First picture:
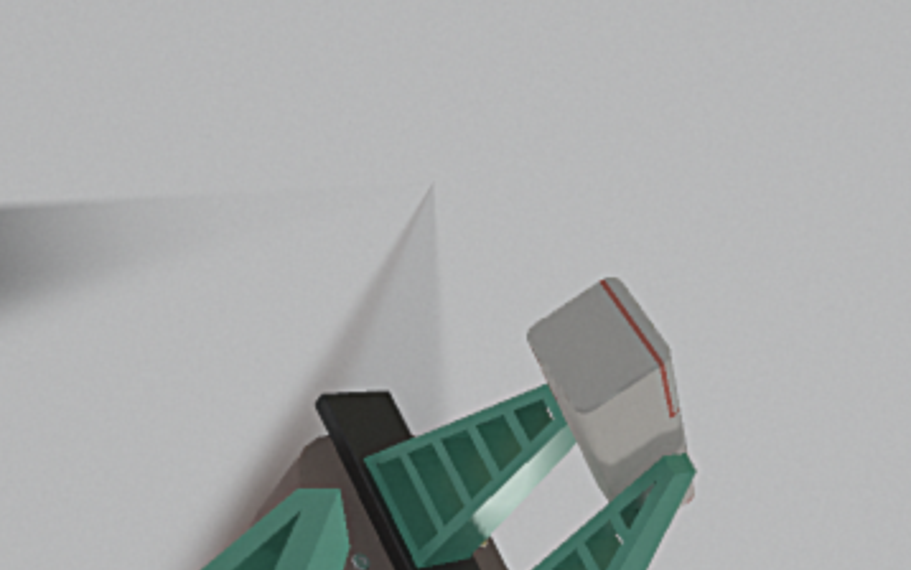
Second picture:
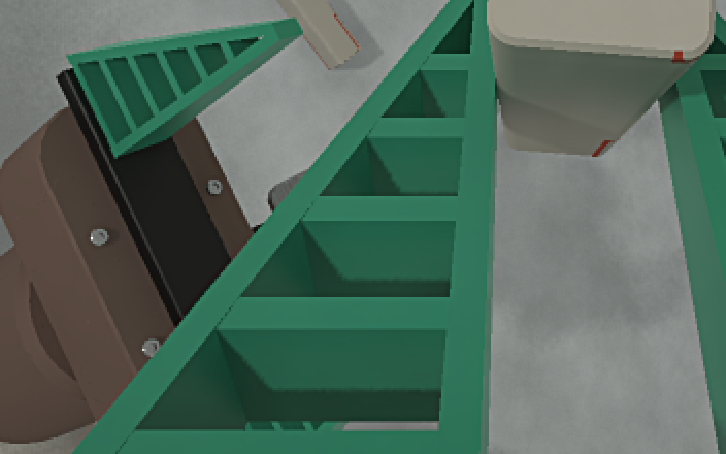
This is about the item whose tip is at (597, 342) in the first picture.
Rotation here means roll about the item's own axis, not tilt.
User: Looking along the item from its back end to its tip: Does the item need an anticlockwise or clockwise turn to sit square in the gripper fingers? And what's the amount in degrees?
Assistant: 5 degrees anticlockwise

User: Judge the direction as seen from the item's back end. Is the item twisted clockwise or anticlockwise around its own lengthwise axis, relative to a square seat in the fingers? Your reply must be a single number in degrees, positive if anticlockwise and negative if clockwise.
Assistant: -5

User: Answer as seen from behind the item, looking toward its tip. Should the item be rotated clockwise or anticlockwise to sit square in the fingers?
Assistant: Anticlockwise
